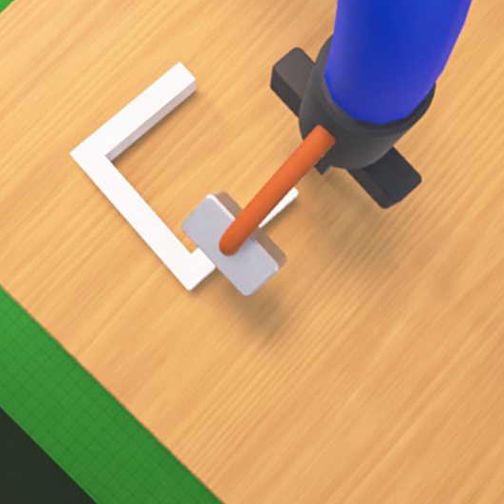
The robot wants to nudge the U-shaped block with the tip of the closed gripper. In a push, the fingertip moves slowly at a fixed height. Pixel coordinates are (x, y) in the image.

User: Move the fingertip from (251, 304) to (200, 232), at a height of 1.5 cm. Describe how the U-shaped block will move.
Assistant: It slides along with almost no turn.

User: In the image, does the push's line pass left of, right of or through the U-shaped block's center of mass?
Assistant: Through it
